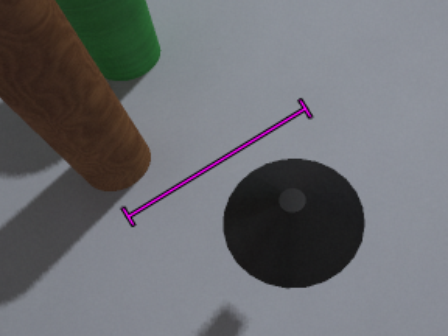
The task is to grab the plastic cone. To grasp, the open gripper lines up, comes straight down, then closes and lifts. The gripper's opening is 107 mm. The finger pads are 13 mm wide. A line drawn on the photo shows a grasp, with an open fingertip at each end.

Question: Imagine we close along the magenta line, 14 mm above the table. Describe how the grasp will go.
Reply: The fingers miss it, and close on air.
